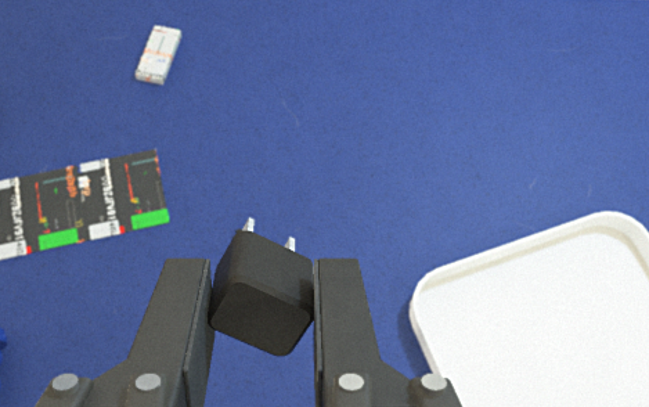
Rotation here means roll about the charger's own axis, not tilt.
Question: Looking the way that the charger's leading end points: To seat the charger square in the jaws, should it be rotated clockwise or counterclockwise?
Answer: Counterclockwise
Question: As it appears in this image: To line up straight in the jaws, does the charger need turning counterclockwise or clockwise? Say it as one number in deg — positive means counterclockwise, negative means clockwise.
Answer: +28.6
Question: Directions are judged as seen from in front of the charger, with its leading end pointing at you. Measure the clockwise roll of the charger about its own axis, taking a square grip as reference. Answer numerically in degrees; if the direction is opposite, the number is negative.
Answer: -28.6
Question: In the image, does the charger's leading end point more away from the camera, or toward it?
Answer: Away
